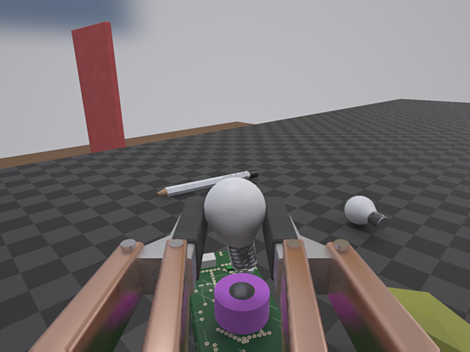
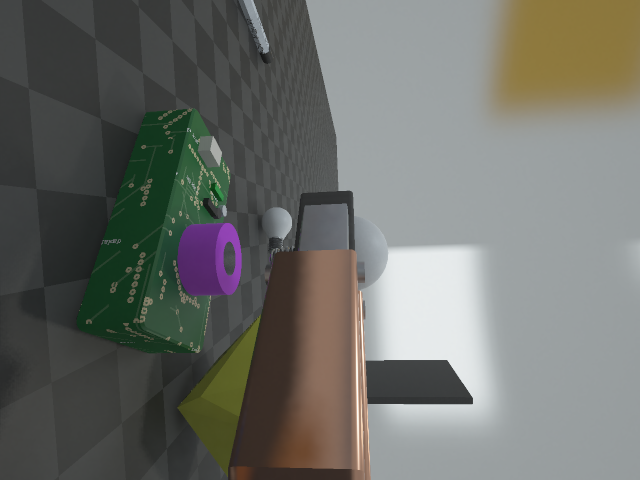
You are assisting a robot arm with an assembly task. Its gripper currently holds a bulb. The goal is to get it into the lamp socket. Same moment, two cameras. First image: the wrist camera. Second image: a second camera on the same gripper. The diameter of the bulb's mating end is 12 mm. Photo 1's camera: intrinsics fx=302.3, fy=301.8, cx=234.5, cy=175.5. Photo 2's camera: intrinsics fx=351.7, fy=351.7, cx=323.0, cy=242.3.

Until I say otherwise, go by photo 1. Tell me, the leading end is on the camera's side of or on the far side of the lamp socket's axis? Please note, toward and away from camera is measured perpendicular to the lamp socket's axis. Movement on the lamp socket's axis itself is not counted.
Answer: camera's side
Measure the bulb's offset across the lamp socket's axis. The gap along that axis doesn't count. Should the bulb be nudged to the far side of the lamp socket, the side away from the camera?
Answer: Yes
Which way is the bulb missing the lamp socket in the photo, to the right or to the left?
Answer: It's missing it to the right.
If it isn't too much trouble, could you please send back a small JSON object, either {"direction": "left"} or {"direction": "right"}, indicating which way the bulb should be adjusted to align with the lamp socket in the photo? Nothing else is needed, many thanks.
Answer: {"direction": "left"}
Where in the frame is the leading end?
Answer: [244, 263]
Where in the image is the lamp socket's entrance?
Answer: [241, 290]
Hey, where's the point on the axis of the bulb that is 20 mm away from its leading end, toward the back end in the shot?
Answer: [237, 223]
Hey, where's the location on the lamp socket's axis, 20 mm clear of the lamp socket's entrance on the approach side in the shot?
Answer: [242, 254]
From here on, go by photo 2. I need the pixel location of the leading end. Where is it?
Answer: [275, 265]
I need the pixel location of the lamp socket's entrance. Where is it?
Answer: [229, 258]
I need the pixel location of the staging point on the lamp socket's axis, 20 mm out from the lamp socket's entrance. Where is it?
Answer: [283, 256]
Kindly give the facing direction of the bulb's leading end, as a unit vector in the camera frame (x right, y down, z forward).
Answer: [-0.97, 0.16, 0.18]
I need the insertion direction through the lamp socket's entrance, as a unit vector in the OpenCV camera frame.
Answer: [-0.99, 0.04, 0.09]
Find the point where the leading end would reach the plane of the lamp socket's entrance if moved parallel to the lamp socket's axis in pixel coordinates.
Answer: [228, 266]
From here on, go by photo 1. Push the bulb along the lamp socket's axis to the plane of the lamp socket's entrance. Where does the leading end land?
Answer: [243, 295]
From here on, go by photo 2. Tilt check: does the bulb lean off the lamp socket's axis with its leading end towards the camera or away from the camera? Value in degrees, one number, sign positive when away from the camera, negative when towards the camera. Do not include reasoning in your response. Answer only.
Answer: 6
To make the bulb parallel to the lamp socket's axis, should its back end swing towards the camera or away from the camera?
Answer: away
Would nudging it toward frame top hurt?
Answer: No
